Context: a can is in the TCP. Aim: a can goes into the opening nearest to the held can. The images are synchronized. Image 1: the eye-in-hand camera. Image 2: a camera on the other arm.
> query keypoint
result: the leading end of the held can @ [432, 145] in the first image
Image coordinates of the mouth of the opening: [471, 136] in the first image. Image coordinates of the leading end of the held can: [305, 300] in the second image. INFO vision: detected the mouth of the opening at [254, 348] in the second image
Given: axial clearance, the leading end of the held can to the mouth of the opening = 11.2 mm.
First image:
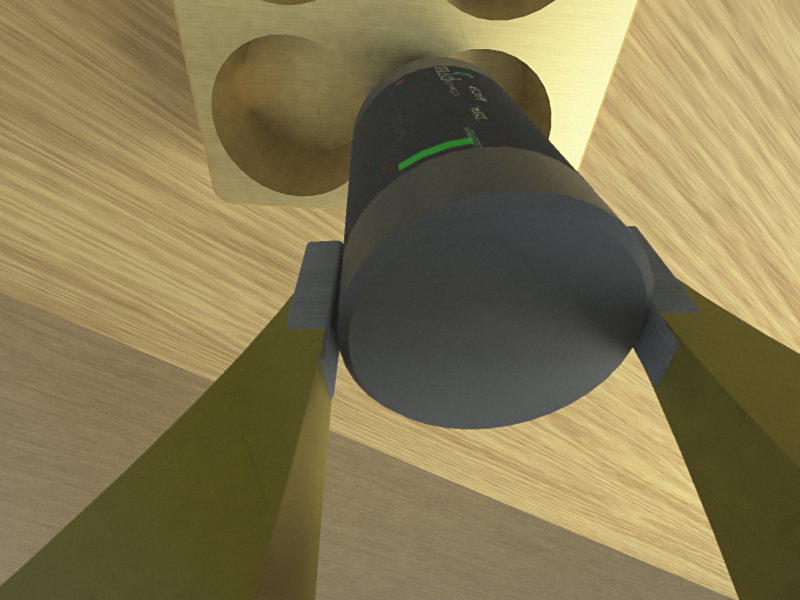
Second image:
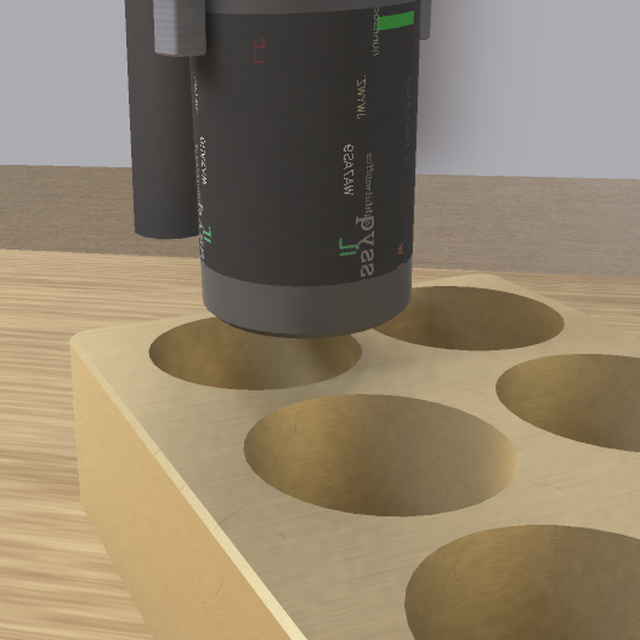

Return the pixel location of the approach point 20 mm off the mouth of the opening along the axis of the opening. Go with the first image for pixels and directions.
[479, 159]
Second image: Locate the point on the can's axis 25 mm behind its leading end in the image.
[304, 209]
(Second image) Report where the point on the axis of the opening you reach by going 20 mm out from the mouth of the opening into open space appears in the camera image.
[254, 275]
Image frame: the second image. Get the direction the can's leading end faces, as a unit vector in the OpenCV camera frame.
[0.05, 0.92, 0.38]
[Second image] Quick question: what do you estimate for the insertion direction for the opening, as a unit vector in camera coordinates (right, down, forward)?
[0.03, 0.94, 0.34]
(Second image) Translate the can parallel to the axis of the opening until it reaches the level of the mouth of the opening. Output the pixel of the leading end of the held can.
[305, 340]
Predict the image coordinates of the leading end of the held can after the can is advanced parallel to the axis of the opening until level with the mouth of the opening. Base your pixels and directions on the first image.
[430, 133]
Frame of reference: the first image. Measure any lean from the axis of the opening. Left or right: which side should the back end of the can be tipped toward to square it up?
Left
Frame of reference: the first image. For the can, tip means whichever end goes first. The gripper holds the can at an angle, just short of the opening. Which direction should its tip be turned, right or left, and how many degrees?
Right, 3 degrees
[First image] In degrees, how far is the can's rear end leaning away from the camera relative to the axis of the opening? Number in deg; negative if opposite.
-1
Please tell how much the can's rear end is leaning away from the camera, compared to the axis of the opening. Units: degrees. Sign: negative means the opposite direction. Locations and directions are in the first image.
-1
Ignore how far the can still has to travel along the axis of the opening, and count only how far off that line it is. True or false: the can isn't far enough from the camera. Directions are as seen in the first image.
True
